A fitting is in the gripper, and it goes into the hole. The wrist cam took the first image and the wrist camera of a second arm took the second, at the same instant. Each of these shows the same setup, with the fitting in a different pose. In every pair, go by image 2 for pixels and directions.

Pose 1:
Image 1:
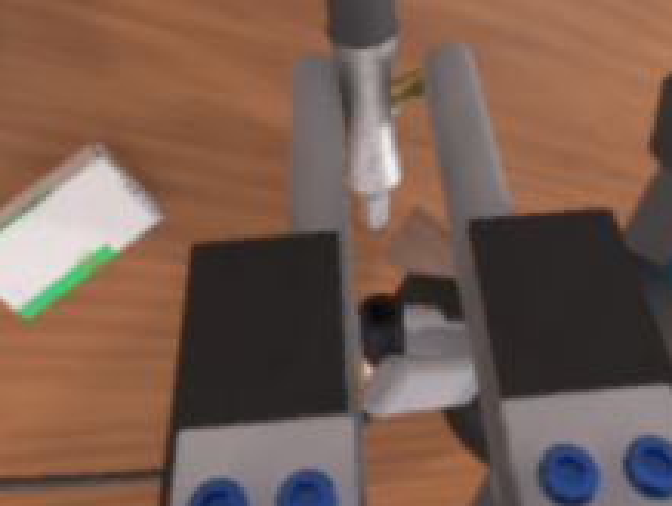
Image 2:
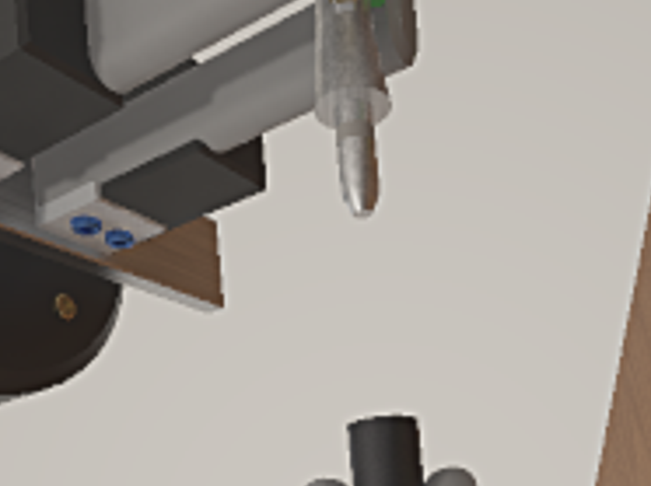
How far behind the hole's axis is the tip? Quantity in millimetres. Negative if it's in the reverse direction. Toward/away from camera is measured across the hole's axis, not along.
0.0

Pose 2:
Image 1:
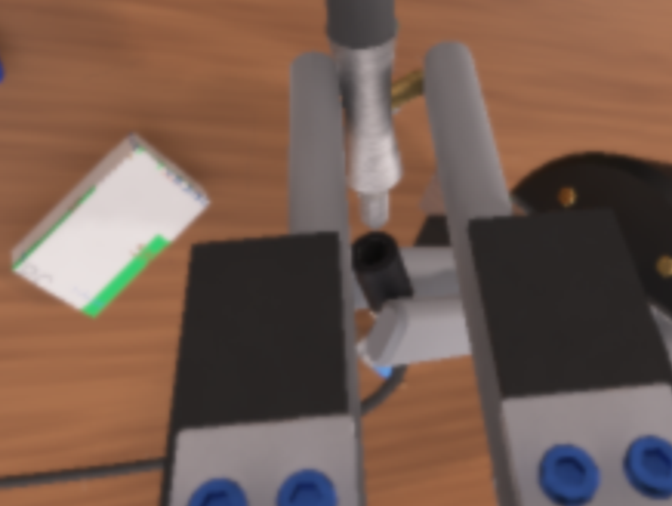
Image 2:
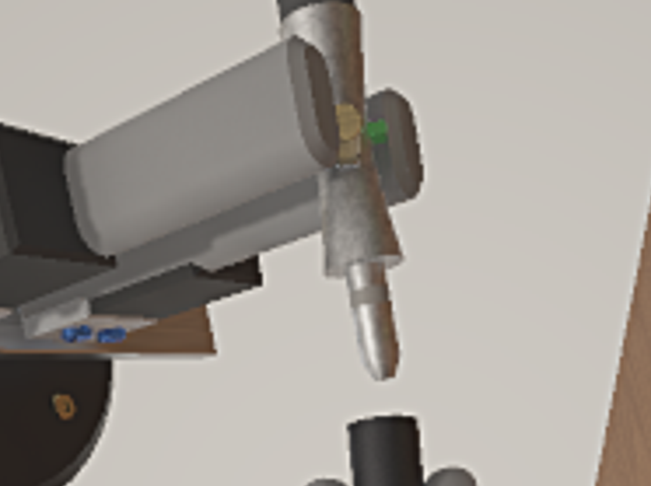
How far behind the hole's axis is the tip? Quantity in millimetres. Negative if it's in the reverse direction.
-2.7

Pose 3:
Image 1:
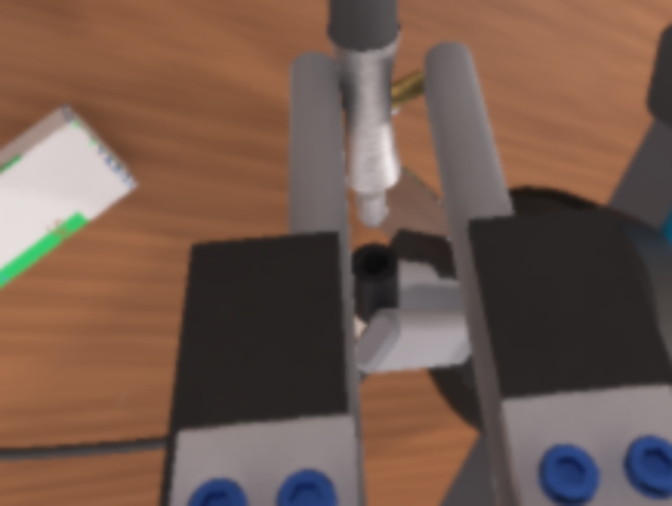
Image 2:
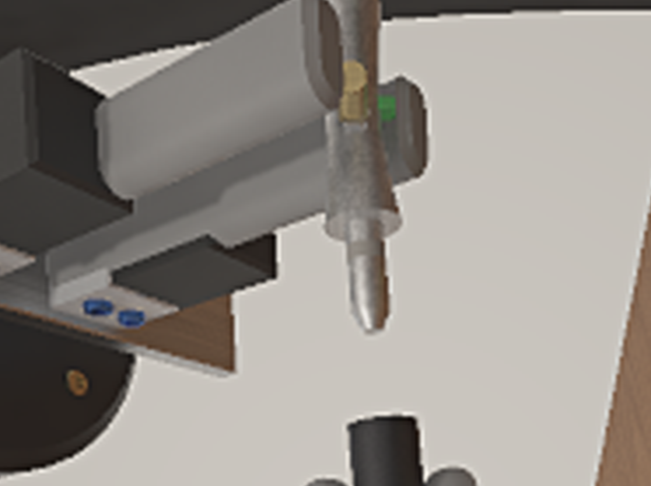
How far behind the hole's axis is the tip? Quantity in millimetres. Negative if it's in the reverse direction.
0.1

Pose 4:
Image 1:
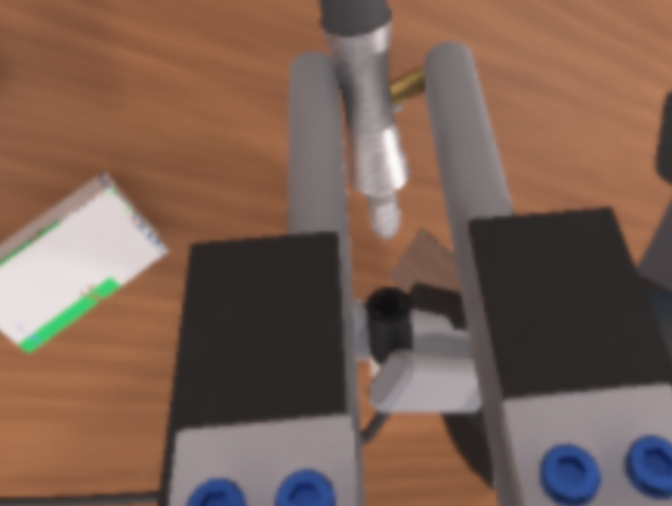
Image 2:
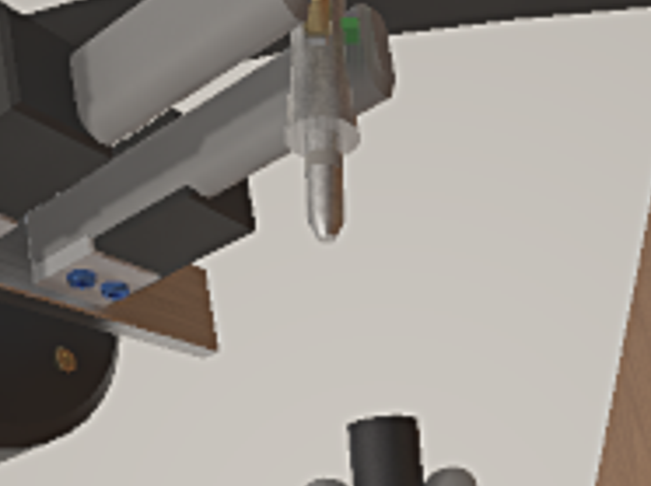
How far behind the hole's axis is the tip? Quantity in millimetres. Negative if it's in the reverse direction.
3.0

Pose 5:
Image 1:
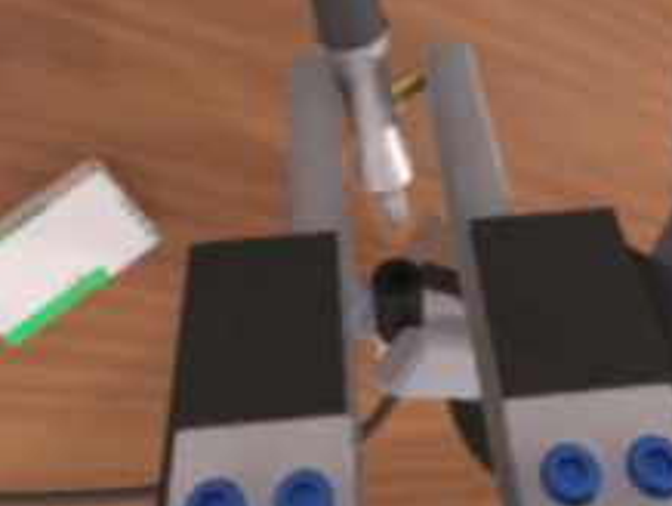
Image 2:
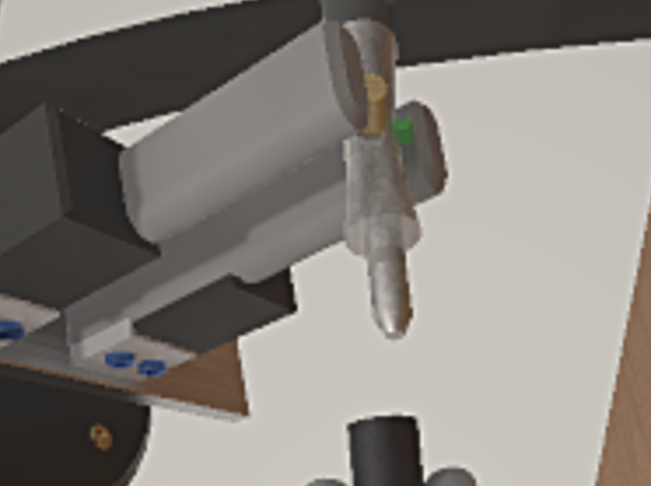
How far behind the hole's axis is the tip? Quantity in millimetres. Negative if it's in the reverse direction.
-1.9

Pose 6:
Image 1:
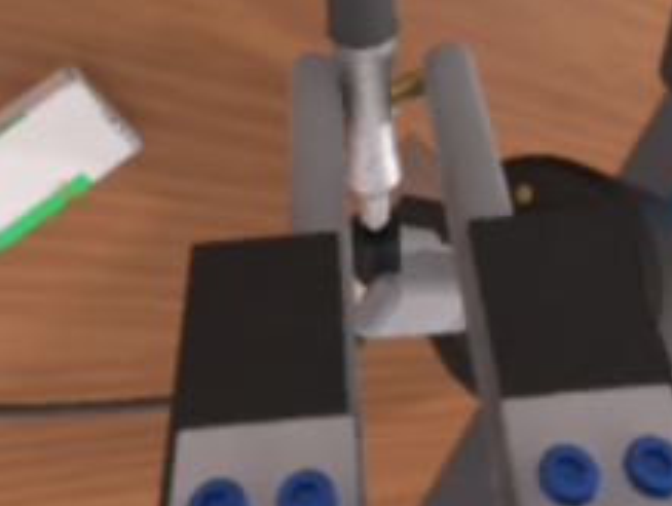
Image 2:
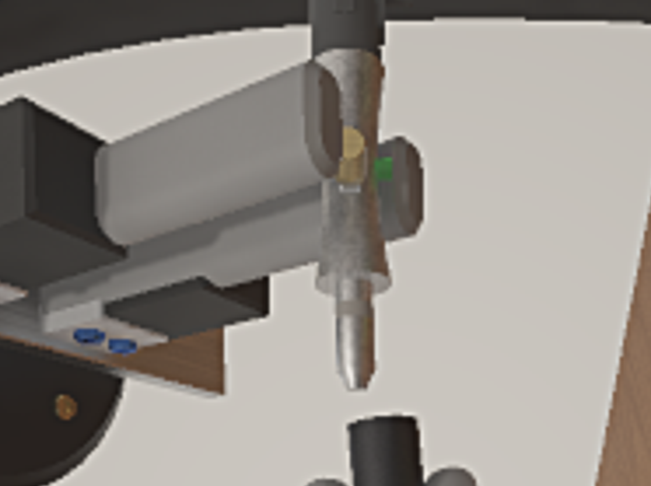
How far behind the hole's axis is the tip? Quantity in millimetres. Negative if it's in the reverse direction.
2.1
